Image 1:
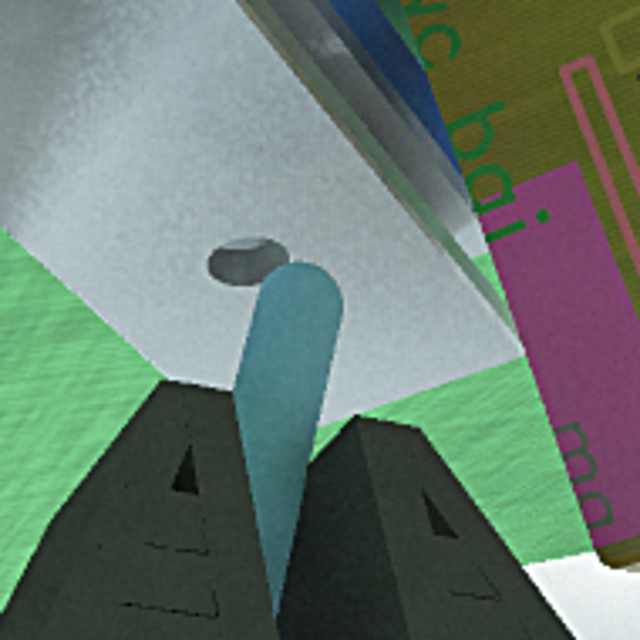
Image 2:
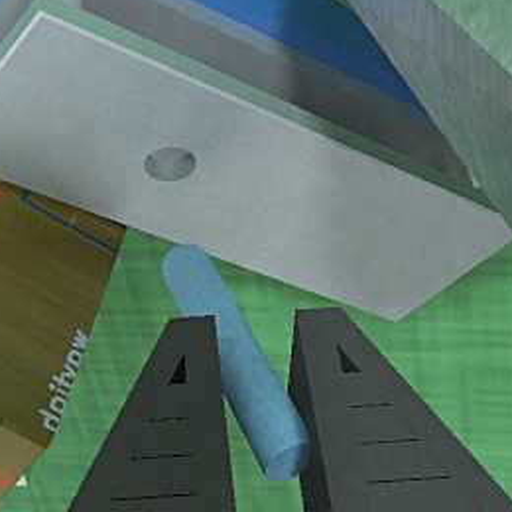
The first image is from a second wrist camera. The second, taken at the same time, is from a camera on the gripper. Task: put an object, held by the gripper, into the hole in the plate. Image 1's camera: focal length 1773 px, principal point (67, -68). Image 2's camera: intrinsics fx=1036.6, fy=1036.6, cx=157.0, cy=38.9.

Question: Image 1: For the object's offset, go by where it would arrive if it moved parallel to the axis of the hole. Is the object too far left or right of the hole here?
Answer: right
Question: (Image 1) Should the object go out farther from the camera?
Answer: Yes
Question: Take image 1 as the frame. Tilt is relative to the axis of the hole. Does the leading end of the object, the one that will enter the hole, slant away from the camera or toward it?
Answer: away
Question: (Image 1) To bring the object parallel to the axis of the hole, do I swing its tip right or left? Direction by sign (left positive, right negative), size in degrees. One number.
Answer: 19
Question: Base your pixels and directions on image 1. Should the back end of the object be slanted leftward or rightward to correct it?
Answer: It should be slanted rightward.
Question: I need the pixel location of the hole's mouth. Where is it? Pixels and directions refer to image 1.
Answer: (248, 262)
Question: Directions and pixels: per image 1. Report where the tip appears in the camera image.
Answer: (308, 272)
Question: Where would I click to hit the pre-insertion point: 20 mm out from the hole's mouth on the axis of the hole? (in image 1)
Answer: (283, 499)
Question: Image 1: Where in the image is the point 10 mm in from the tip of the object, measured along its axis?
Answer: (280, 386)
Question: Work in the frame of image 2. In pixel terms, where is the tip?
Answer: (178, 251)
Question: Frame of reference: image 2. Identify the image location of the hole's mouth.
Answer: (170, 164)
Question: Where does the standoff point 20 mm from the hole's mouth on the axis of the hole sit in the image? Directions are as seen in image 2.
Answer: (181, 306)
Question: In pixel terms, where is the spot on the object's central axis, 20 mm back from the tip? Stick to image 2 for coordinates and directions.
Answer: (248, 381)
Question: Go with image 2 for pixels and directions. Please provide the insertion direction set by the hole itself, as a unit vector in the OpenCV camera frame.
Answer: [-0.05, -0.68, 0.73]
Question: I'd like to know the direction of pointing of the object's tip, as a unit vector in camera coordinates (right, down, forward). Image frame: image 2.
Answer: [-0.37, -0.56, 0.74]
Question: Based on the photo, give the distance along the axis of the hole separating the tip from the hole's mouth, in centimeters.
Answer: 0.68
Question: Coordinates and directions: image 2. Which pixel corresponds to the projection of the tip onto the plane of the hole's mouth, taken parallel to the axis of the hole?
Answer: (174, 207)
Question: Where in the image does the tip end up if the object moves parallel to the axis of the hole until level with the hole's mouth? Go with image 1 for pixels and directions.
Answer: (294, 197)
